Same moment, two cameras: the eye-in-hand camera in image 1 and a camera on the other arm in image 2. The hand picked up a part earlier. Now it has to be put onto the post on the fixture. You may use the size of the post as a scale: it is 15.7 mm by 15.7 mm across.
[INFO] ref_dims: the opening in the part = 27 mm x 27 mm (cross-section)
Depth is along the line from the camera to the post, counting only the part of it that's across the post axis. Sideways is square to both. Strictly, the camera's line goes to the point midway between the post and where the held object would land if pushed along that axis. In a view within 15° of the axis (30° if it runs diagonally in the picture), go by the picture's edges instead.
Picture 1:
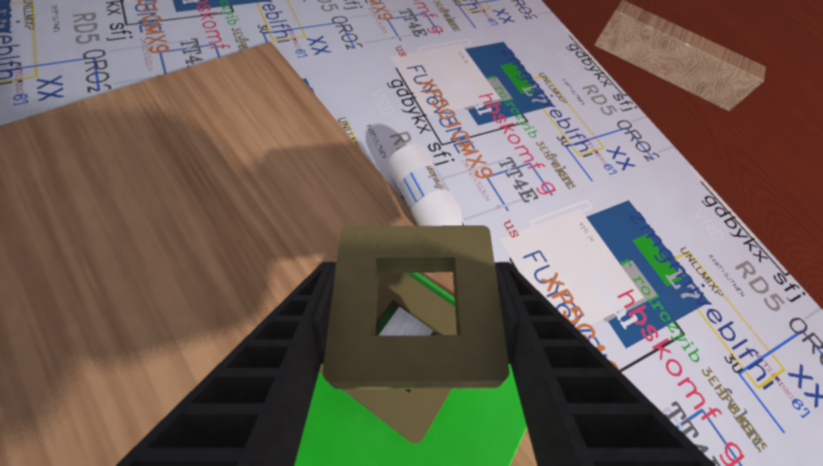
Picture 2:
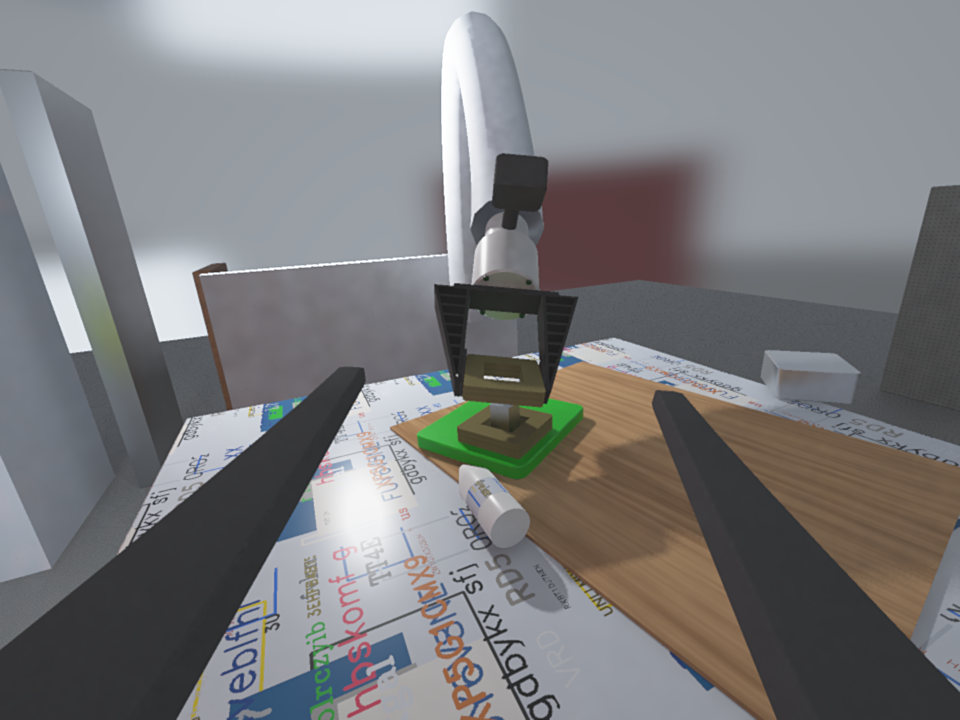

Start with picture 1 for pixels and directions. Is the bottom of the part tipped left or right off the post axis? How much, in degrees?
Right, 10°
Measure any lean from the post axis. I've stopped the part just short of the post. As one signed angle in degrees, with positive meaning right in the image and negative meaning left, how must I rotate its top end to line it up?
10°
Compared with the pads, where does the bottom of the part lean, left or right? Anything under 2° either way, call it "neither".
neither
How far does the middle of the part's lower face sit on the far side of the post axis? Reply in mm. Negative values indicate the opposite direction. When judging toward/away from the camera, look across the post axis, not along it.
6.4
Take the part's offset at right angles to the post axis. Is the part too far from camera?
Yes
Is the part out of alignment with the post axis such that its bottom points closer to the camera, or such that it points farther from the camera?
Closer
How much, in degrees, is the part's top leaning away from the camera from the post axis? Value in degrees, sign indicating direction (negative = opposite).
2
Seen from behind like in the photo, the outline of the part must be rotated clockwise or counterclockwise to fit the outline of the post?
clockwise
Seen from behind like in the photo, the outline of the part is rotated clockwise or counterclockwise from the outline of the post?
counterclockwise
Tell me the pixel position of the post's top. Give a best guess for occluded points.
x=404, y=335
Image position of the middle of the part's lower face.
x=415, y=307
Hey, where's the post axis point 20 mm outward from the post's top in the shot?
x=411, y=321
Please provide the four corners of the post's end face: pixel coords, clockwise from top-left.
x=399, y=306, x=433, y=330, x=410, y=366, x=375, y=340
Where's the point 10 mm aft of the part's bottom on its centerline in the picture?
x=415, y=295
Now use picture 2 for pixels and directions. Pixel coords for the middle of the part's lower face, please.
x=501, y=385
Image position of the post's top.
x=504, y=402
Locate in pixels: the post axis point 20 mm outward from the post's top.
x=503, y=376
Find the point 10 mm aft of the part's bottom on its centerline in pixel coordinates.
x=503, y=373
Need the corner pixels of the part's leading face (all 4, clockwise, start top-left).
x=465, y=366, x=534, y=373, x=543, y=407, x=462, y=400
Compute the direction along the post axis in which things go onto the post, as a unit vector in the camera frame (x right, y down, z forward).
[0.05, 0.95, 0.31]
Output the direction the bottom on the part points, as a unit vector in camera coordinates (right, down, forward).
[-0.09, 0.91, 0.40]
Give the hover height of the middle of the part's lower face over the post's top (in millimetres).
15.6 mm
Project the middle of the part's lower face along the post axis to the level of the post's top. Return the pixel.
x=502, y=405
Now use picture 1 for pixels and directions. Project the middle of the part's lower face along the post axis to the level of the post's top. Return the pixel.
x=410, y=319
